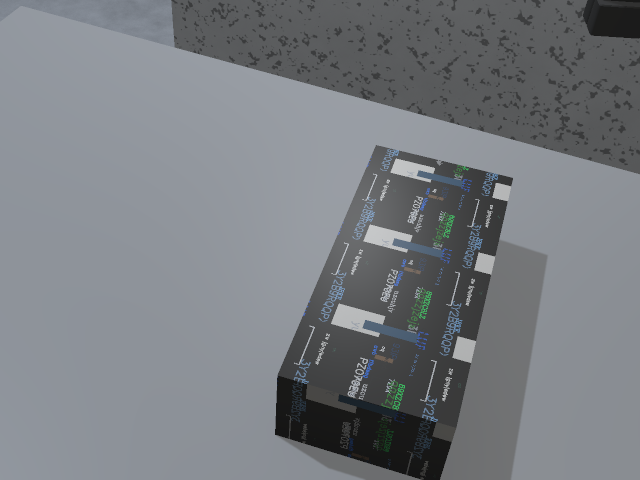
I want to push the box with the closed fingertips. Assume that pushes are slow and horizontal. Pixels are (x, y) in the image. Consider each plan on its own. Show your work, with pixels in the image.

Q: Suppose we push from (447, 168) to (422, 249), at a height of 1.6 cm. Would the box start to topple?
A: Center of mass: (403, 296)
The push is 1.6 cm up, and the edge of the base is 10.0 cm past the center of mass.
Tipping takes table friction over about 6.2, and most tables have less.
Answer: No.

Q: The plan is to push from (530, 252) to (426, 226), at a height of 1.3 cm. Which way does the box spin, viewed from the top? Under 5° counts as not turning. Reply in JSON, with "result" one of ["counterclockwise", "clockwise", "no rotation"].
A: Center of mass: (403, 296)
Looking along the push, its line passes 8.1 cm right of the center of mass.
Pushing on the right turns it counterclockwise.
Answer: {"result": "counterclockwise"}

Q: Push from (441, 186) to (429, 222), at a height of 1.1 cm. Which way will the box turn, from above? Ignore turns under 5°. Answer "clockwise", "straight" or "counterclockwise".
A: Center of mass: (403, 296)
The line of the push goes through the center of mass.
That leaves almost no lever to turn it.
Answer: straight
